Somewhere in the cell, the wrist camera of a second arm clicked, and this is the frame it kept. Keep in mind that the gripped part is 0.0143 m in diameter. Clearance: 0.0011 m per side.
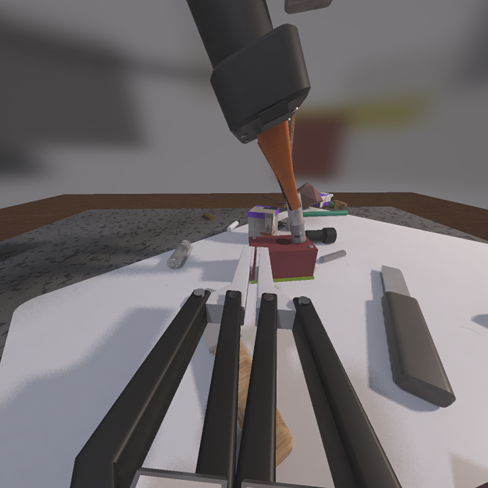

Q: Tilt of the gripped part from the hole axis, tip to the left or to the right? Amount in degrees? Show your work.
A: Tip at [299, 240]
30 mm back along its center line: [295, 213]
If it were straight, that would be at [302, 213]
The difference has a component of 7.4 px to the left
At about 1.04 px/mm, that's 7.4 / 1.04 = 7.1 mm
Its top leans asin(7.1 / 30) = 14° that way, so its tip points to the right
Final answer: Right, 14°
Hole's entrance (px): [283, 241]
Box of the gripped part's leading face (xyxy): [292, 237, 306, 243]
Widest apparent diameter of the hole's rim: 15 px
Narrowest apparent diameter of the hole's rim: 7 px
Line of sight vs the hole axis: 64°
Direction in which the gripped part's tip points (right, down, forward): [0.23, 0.89, 0.40]
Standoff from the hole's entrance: 1.7 mm
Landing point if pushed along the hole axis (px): [298, 241]
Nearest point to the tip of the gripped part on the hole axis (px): [283, 240]
